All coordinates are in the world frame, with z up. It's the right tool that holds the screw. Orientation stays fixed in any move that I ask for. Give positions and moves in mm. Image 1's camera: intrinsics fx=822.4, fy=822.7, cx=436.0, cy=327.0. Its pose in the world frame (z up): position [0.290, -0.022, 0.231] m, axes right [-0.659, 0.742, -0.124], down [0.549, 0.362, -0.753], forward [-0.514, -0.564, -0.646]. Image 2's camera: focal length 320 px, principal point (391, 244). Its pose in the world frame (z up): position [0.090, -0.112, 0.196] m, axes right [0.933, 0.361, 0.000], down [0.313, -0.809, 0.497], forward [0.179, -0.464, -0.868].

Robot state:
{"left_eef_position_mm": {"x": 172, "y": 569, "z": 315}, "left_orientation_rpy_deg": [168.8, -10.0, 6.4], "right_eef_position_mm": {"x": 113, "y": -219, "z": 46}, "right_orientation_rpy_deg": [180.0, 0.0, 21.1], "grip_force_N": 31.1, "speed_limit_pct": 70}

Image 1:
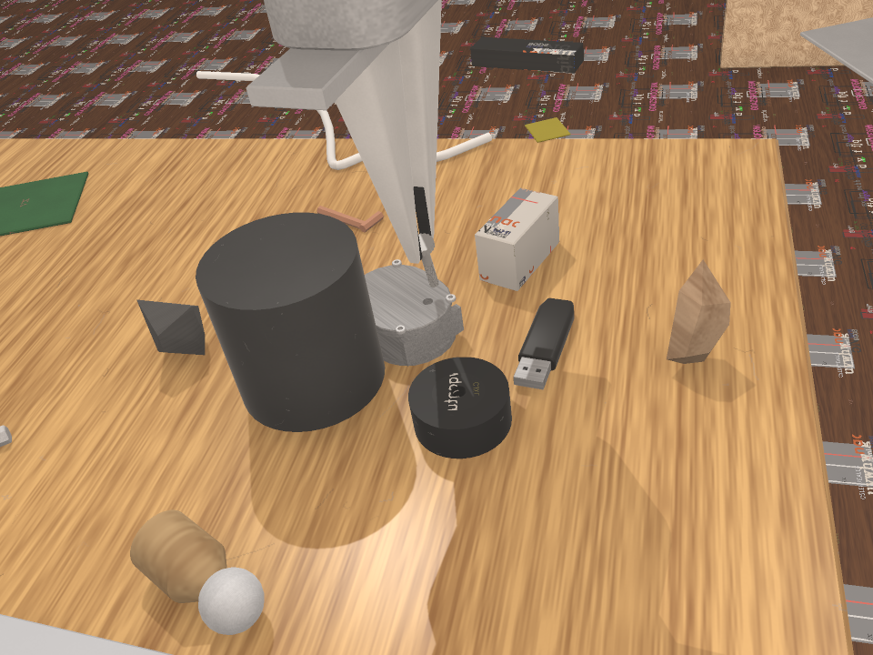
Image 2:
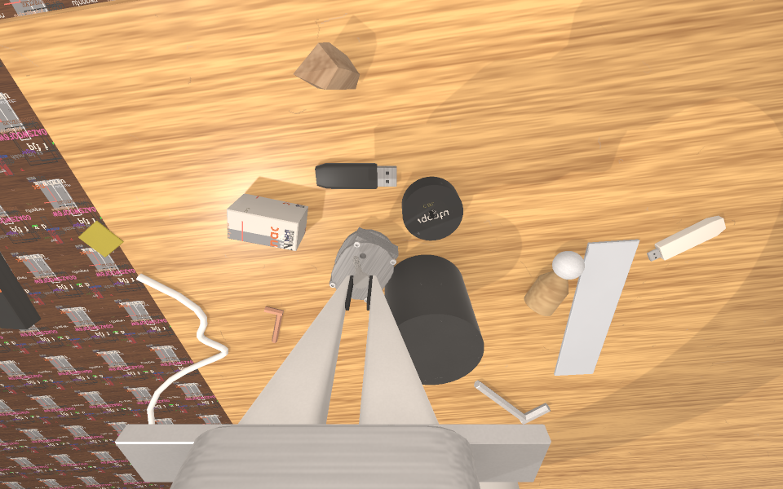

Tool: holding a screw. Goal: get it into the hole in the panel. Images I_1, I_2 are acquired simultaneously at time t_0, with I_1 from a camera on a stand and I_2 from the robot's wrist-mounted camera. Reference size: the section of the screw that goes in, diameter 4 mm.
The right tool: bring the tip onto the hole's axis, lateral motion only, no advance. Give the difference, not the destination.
{"x": 5, "y": -1, "z": 0}
